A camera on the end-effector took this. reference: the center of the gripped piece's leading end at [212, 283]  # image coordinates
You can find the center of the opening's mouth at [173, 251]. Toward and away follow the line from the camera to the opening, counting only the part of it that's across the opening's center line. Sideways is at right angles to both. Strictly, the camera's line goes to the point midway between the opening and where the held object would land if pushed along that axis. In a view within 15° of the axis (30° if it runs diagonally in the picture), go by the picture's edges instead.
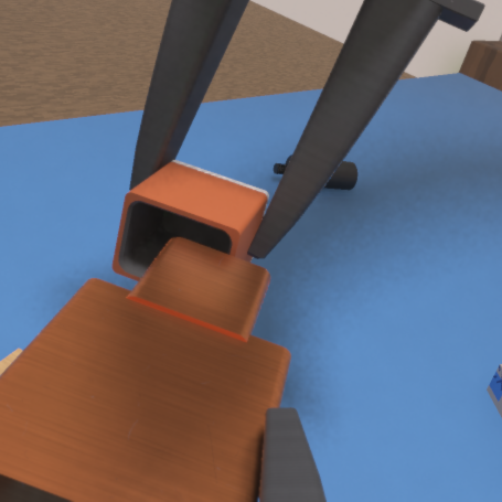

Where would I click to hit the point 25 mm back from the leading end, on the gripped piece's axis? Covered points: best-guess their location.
[183, 339]
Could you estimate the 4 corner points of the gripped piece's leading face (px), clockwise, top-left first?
[174, 234], [271, 270], [249, 330], [156, 295]
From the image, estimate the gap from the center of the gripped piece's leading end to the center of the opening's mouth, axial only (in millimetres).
5.5
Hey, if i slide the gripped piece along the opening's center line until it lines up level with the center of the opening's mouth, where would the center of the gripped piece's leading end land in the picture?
[219, 273]
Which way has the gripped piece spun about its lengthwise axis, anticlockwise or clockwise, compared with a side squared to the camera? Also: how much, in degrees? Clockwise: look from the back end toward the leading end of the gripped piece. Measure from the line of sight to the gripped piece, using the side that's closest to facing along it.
8 degrees anticlockwise
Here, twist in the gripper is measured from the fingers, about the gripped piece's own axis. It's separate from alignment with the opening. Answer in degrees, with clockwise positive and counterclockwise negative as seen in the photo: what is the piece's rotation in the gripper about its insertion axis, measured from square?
+19°
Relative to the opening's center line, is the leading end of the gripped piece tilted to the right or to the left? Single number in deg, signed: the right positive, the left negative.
-5
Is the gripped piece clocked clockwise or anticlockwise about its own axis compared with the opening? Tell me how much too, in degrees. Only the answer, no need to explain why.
4 degrees clockwise
